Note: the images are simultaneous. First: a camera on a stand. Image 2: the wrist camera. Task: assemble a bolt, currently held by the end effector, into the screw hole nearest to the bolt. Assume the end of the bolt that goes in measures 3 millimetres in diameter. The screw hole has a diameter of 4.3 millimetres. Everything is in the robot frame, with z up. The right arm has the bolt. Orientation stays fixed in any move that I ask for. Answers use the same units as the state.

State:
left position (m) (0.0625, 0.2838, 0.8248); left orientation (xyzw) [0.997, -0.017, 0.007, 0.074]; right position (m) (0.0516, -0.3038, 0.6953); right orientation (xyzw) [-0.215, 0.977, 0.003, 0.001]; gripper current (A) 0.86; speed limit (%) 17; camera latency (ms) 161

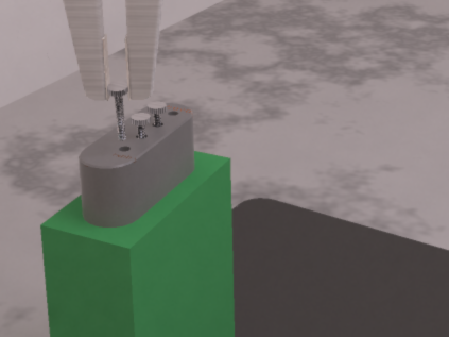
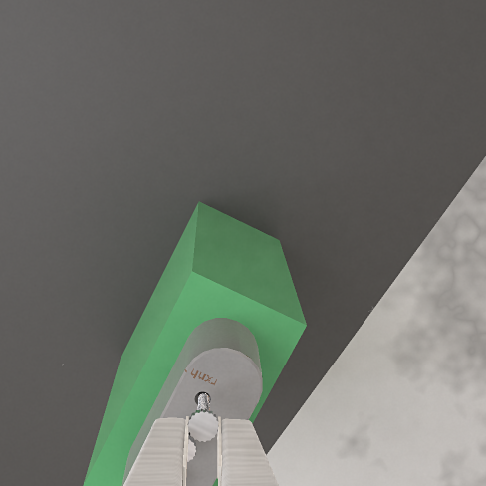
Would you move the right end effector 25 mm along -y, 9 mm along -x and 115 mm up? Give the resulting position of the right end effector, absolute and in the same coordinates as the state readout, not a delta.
(0.0426, -0.3288, 0.8103)
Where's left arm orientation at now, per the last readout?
[0.997, -0.017, 0.007, 0.074]
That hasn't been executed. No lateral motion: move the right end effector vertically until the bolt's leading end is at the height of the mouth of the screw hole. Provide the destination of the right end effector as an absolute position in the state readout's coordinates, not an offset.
(0.0516, -0.3038, 0.6902)
